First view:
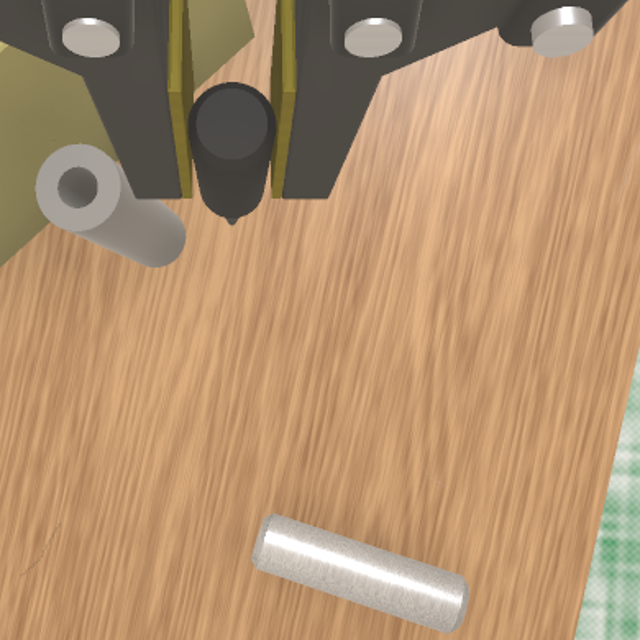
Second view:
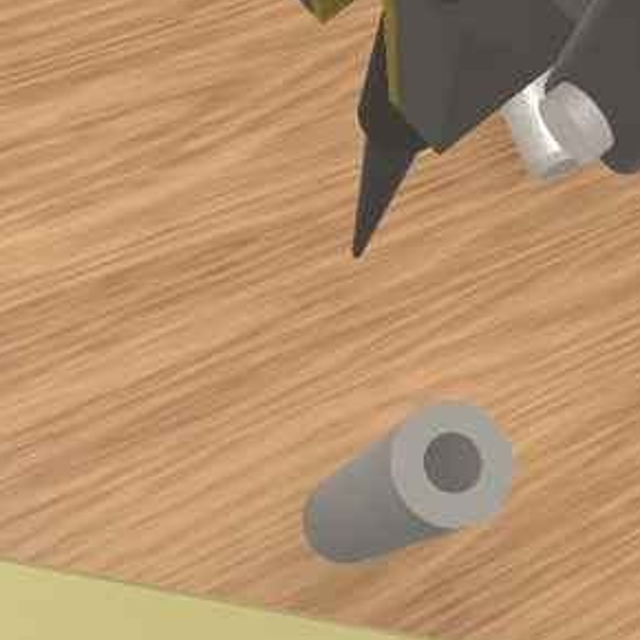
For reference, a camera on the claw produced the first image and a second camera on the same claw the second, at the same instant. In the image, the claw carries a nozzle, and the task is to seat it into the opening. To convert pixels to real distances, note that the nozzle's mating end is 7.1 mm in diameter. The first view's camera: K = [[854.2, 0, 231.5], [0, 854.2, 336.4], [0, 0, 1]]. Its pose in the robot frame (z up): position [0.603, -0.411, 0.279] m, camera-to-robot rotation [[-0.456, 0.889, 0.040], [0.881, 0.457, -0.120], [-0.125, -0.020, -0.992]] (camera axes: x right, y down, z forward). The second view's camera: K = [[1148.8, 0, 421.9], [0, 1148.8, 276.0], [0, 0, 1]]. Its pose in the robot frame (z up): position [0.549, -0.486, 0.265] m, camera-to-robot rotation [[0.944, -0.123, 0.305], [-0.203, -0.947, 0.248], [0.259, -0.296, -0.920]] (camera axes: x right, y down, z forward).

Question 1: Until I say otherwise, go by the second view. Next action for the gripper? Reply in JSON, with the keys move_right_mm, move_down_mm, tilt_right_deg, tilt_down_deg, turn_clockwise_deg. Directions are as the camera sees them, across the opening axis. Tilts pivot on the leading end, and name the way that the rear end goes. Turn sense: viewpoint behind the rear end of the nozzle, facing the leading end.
{"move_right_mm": 13.8, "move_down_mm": 28.5, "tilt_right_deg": 4, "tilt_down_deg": 6, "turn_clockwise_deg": 0}
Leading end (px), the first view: (232, 222)
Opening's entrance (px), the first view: (77, 187)
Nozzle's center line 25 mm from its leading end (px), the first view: (232, 199)
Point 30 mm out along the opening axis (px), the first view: (21, 152)
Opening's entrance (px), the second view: (453, 462)
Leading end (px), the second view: (356, 253)
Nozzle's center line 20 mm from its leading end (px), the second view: (378, 186)
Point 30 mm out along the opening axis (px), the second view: (529, 422)
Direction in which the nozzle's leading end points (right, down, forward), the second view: [-0.19, 0.40, 0.90]
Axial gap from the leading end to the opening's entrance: 0.2 mm
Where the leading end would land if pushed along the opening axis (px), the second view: (356, 253)
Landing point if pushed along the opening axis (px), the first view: (232, 222)
